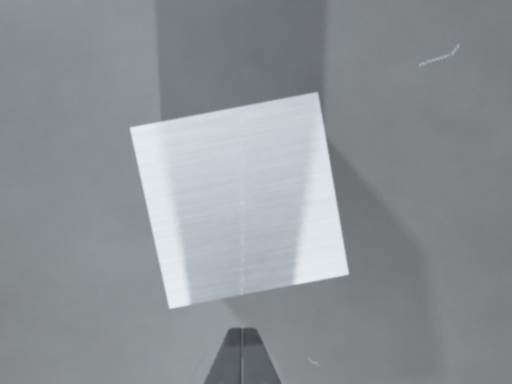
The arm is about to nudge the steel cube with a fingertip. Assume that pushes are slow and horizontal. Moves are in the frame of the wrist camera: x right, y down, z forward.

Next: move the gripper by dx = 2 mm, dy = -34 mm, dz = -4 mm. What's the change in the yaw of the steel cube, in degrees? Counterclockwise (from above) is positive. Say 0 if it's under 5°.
0
